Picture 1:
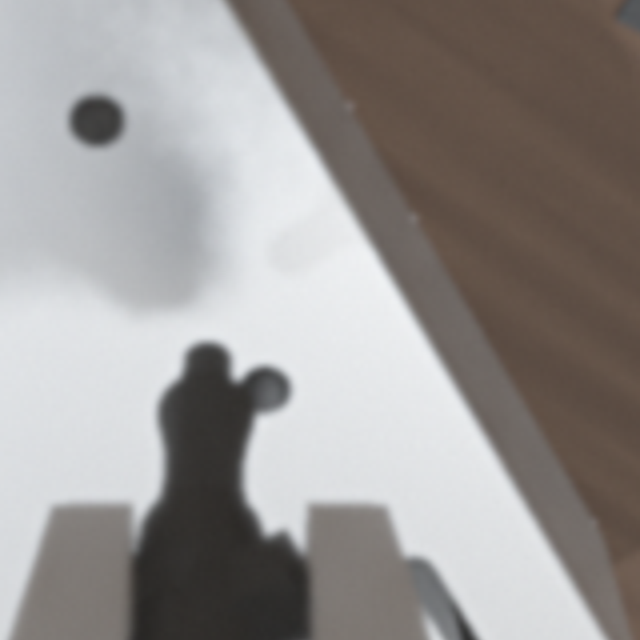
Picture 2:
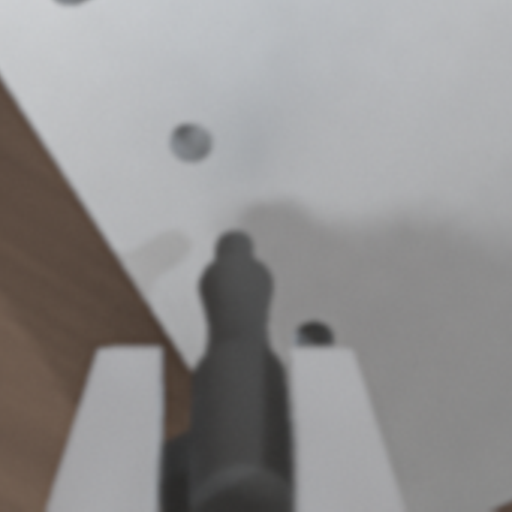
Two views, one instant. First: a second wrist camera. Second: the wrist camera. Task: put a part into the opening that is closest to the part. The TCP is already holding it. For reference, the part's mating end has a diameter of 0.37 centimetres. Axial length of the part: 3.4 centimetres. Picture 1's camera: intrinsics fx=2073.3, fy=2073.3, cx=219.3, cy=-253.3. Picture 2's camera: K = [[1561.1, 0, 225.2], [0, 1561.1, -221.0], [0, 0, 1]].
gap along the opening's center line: 7.1 mm
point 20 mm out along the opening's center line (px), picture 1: (271, 565)
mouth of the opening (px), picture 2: (190, 142)
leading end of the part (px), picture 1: (208, 361)
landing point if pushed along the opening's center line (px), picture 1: (208, 307)
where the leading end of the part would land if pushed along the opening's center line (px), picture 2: (234, 206)
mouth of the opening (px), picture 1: (264, 389)
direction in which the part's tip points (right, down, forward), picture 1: [0.01, -0.26, 0.97]
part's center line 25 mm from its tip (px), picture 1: (199, 599)

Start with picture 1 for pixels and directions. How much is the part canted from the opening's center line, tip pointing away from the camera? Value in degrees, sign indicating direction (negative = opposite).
0
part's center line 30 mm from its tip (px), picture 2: (242, 473)
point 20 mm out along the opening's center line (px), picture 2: (185, 260)

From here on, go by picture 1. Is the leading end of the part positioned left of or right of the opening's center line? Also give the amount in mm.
left, 4.0 mm

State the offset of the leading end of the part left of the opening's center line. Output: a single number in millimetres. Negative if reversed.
4.0
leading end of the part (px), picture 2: (234, 246)

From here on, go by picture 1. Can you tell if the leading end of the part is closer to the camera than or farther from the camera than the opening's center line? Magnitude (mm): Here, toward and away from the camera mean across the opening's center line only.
closer, 6.7 mm

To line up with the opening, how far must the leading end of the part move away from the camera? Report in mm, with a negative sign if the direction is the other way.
6.7
